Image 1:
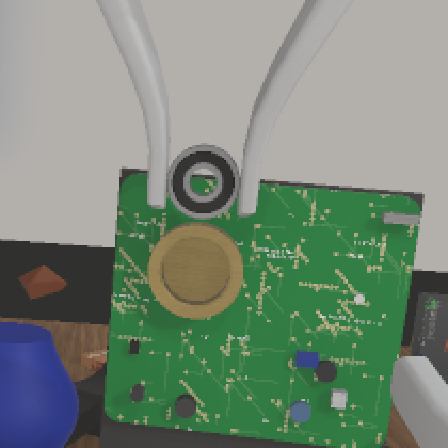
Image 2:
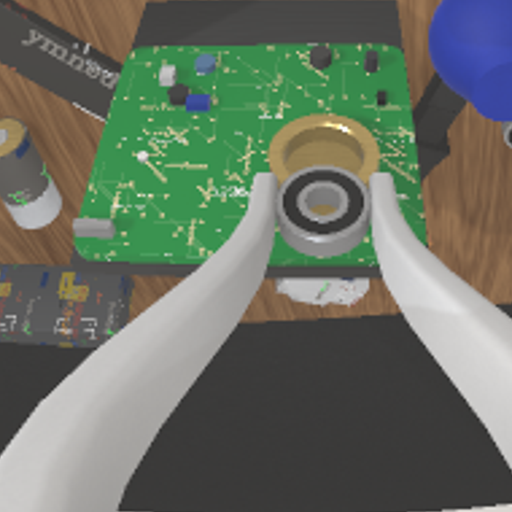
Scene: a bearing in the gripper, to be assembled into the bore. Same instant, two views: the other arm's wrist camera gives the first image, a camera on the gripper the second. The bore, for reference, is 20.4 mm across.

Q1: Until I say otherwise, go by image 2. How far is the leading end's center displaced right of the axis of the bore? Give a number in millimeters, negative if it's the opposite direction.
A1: 0

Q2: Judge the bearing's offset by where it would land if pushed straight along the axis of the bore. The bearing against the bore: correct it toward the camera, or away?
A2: away
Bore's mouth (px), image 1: (195, 272)
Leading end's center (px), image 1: (203, 180)
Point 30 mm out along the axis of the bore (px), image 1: (190, 293)
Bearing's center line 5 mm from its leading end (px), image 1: (203, 182)
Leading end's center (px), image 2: (323, 218)
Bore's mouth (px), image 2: (323, 153)
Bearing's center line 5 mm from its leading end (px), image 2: (323, 204)
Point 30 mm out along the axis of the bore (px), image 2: (323, 64)
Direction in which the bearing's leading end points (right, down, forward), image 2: [0.00, 0.69, 0.73]
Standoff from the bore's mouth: 11 mm
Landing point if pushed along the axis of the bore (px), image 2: (323, 245)
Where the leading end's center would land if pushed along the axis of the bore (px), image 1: (205, 177)

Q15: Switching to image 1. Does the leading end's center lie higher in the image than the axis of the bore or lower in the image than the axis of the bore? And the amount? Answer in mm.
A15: Higher, 28 mm

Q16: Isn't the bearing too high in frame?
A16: Yes
